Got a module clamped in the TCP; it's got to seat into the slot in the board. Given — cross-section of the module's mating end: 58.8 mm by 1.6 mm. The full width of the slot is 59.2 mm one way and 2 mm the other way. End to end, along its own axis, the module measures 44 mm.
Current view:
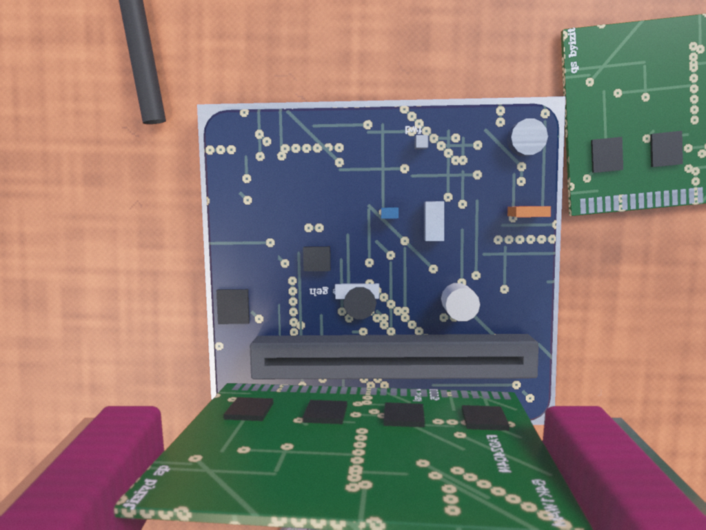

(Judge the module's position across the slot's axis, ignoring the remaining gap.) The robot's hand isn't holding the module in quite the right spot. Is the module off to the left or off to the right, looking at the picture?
It's off to the left.

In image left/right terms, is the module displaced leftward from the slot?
Yes

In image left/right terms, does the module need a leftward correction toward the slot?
No

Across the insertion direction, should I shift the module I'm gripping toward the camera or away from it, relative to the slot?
I should shift it toward the camera.

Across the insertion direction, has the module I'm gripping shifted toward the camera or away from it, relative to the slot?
It has shifted away from the camera.

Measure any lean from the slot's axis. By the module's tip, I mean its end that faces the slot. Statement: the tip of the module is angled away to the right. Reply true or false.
true

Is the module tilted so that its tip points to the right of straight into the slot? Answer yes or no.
yes

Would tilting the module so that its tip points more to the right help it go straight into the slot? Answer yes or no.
no
